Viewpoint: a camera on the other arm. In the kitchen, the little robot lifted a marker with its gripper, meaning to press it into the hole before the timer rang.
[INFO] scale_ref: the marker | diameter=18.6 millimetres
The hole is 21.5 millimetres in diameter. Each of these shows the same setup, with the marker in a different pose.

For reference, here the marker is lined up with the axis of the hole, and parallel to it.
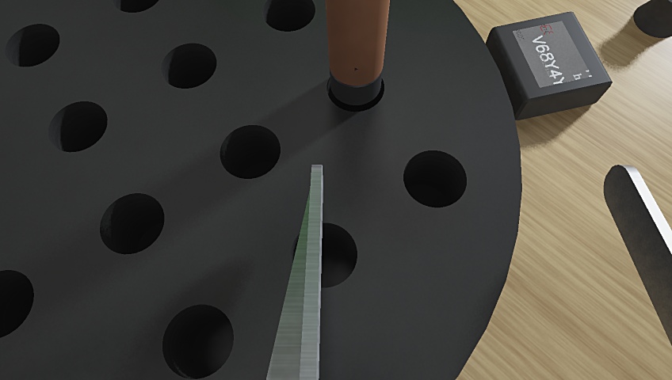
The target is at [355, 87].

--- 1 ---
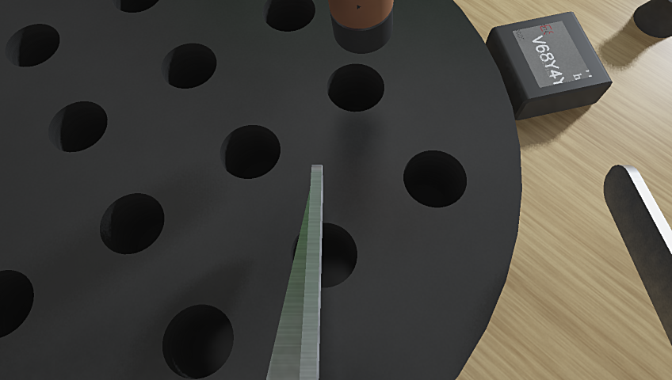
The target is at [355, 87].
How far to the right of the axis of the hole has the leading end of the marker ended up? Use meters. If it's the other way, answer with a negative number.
0.002
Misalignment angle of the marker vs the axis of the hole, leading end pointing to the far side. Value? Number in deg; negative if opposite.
4

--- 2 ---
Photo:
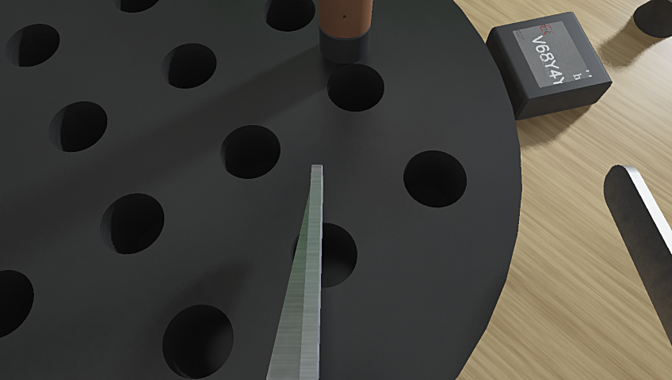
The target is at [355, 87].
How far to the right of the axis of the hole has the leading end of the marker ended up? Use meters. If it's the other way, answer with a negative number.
-0.004
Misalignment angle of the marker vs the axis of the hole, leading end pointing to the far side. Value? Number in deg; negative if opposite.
-9

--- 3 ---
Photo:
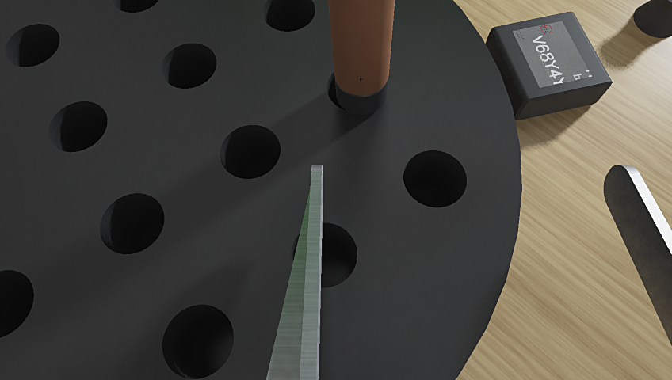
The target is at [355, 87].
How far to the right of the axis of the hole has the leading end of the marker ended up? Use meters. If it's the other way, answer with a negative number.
0.002
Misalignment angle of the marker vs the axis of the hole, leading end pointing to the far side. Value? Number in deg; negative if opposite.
0

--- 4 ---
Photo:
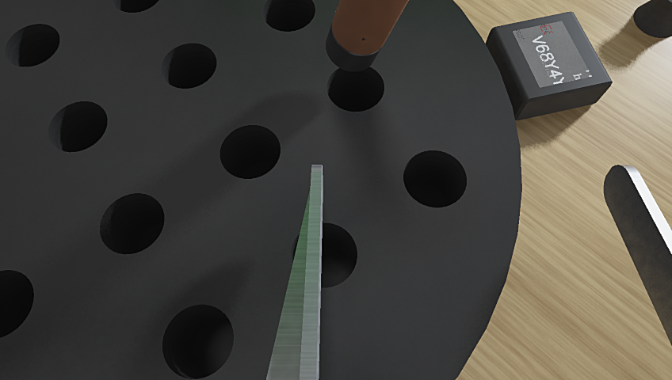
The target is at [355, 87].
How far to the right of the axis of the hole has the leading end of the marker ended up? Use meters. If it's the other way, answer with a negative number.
-0.002
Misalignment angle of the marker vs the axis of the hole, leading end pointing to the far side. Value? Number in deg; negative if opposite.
9

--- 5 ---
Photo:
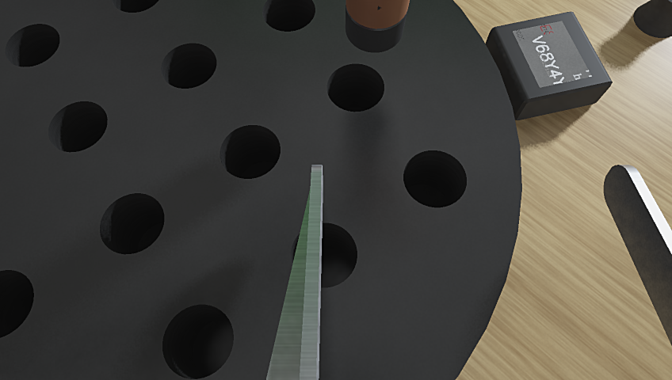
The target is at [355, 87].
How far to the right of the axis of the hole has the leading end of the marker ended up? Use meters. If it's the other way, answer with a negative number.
0.005
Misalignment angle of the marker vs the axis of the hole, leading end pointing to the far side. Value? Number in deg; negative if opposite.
5

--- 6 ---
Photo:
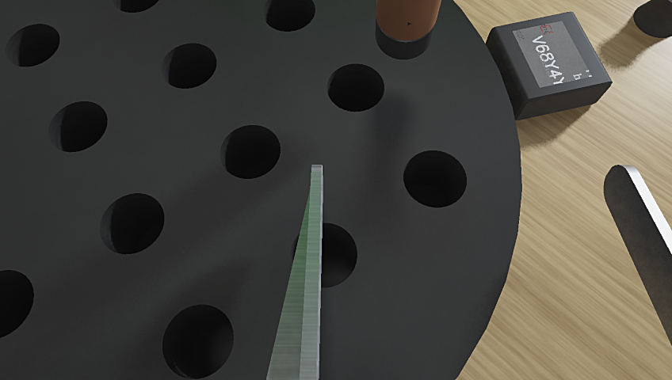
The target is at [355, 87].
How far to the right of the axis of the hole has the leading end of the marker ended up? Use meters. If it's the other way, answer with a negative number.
0.015
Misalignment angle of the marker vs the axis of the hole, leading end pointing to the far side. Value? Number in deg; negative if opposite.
10

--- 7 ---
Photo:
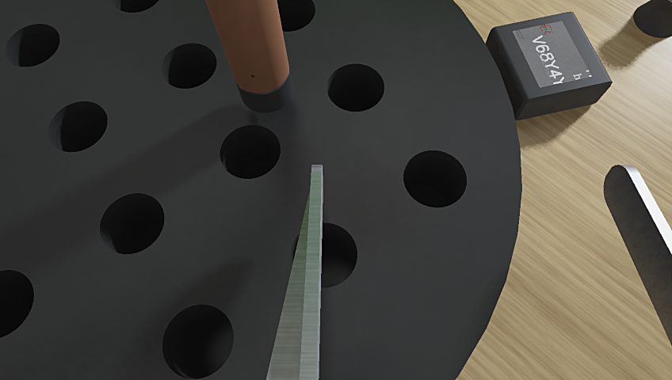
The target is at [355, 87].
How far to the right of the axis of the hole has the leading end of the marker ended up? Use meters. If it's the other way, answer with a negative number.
-0.032
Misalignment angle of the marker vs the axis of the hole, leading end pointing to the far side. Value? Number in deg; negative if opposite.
0
